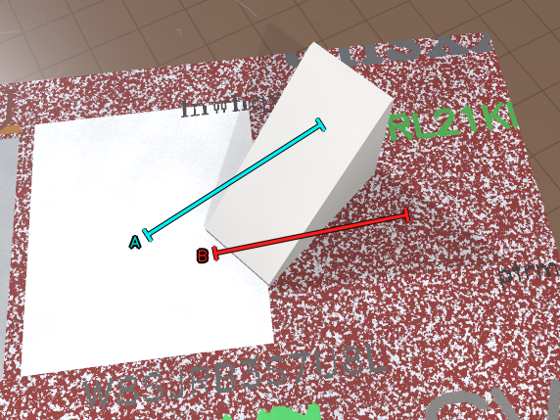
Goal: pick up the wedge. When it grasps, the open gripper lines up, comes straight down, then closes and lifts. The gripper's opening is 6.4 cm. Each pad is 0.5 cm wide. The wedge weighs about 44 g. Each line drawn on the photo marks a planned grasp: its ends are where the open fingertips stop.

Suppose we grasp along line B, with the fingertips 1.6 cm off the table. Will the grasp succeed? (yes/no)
no
